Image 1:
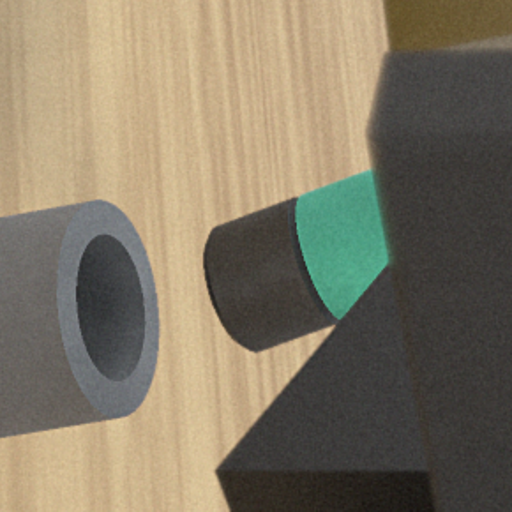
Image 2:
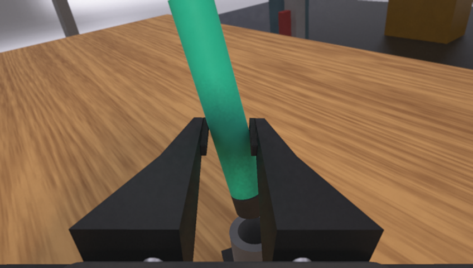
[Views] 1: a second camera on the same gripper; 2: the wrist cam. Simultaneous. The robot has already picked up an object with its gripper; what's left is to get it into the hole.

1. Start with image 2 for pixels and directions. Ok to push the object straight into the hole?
No. Swing the object's rear end 8.0° right and 6.1° to the near side, pivoting on its leading end. Move the object 0.8 mm to the far side. Then guide it straight in.
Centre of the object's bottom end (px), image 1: [231, 290]
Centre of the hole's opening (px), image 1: [112, 306]
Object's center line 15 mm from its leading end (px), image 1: [344, 249]
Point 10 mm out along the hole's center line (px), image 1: [189, 293]
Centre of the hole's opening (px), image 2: [255, 229]
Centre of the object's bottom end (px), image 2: [252, 209]
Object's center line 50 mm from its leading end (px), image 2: [225, 117]
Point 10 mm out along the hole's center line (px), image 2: [253, 216]
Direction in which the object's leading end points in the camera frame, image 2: [0.25, 0.88, 0.41]
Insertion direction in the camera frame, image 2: [0.11, 0.85, 0.51]
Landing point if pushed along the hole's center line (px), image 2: [255, 231]
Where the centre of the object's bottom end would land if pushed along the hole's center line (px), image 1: [111, 311]
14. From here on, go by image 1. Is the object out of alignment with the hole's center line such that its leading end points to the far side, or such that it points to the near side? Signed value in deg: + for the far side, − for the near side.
+1.6
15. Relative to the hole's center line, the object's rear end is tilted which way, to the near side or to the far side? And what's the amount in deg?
Near side, 1.6°
